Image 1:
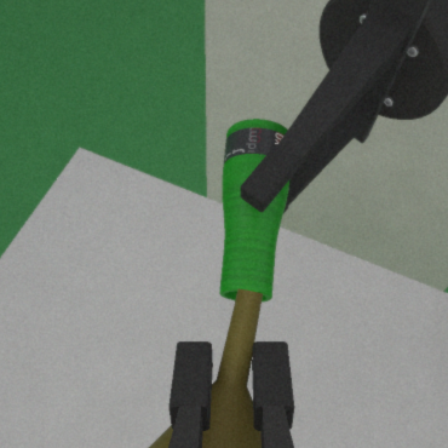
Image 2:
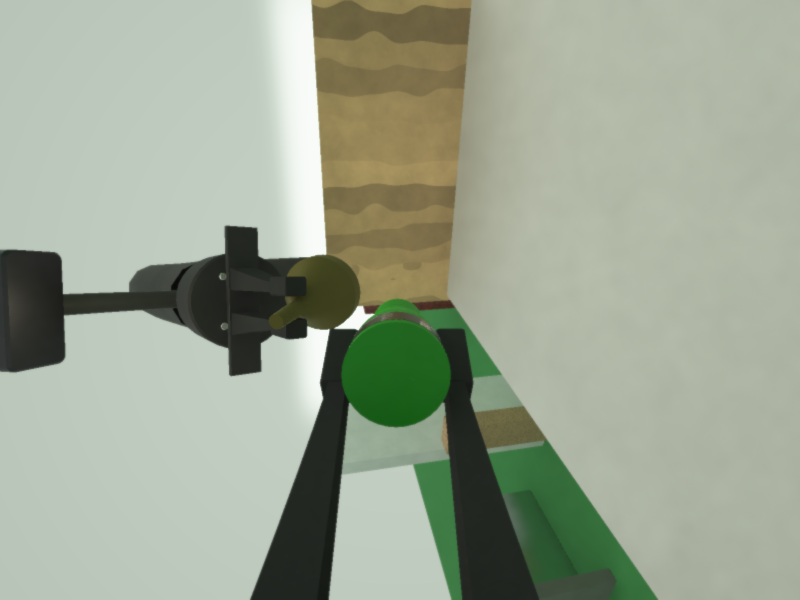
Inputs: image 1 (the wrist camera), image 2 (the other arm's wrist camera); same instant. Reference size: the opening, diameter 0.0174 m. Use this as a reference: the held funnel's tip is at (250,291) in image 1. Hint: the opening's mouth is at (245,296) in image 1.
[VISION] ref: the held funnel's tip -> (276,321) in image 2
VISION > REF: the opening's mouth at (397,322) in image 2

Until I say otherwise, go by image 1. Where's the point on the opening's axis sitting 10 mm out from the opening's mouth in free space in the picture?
(243,320)
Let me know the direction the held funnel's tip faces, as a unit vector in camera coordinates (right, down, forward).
[0.20, -0.98, 0.00]
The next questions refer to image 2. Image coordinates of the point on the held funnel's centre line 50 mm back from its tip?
(316,296)
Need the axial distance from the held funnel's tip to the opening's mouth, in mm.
11.9 mm
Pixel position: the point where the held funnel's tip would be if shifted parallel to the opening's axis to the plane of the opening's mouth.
(267,327)
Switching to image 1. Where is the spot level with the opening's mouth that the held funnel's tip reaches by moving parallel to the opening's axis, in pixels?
(253,252)
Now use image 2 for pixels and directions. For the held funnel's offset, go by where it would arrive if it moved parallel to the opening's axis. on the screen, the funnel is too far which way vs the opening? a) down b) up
a
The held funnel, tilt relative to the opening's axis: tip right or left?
left
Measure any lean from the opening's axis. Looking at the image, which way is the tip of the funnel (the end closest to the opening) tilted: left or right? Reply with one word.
left
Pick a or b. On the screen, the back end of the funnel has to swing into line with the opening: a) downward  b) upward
a
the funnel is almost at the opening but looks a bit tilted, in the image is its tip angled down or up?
its tip is angled down.
